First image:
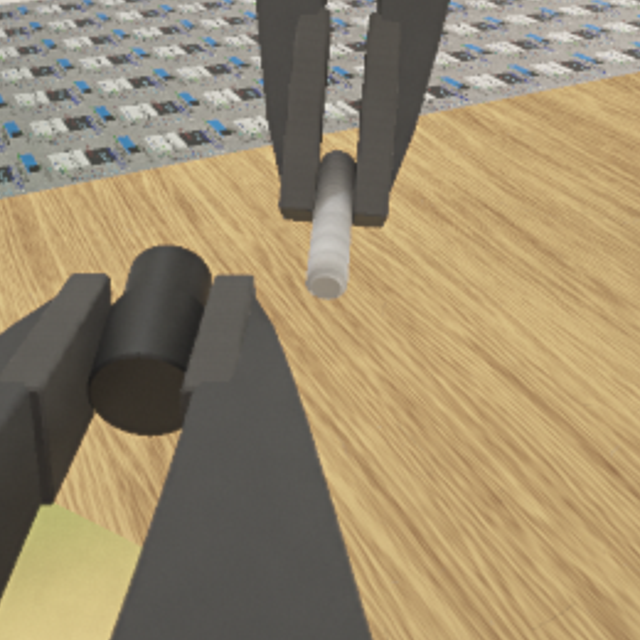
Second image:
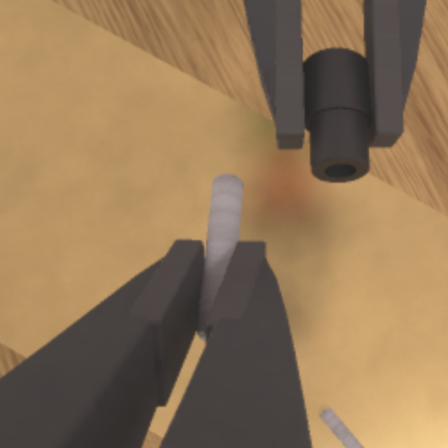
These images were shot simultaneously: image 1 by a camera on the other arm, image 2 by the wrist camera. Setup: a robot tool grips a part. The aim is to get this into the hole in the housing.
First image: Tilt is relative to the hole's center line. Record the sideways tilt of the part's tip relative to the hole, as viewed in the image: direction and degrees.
Left, 3°

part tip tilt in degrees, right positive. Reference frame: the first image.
-3

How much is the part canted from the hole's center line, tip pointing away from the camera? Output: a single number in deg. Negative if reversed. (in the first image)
4

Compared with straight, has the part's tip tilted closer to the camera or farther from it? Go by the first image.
Farther from the camera.
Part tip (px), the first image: [326, 288]
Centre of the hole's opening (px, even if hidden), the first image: [171, 277]
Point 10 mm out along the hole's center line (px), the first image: [177, 247]
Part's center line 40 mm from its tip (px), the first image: [337, 172]
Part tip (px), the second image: [228, 179]
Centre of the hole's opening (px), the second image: [340, 171]
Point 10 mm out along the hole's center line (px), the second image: [342, 205]
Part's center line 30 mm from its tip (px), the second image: [218, 284]
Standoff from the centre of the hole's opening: 0.4 mm
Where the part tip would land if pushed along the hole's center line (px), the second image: [228, 177]
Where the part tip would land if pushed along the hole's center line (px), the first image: [326, 289]

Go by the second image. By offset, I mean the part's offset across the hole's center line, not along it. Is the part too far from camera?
Yes

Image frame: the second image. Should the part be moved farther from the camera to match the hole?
No
